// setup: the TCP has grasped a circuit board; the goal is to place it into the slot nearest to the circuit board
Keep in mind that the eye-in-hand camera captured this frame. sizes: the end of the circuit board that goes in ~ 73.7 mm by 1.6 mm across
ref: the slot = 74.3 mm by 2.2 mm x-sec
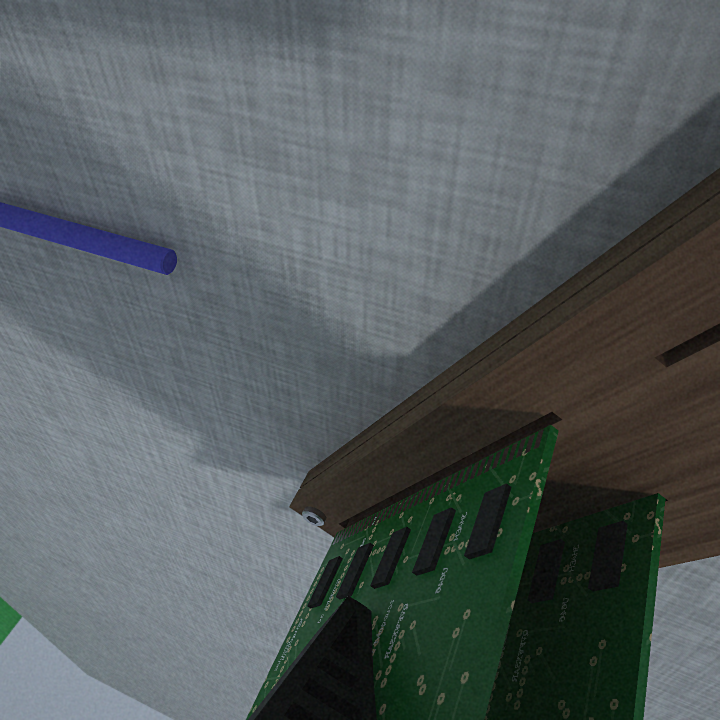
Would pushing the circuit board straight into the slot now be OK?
Yes. It's lined up and straight, so slide it straight in.
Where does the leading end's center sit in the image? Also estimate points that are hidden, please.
x=422, y=492
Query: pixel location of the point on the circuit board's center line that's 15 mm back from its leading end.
x=395, y=559
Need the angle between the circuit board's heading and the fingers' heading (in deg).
39.9
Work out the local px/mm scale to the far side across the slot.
2.6
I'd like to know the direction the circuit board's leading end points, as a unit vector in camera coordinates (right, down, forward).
[0.39, -0.68, 0.62]
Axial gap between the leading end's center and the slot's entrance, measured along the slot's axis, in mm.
2 mm
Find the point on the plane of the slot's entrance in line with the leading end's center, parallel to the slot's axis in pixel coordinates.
x=425, y=484
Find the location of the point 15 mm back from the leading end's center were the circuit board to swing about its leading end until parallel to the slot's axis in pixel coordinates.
x=395, y=559
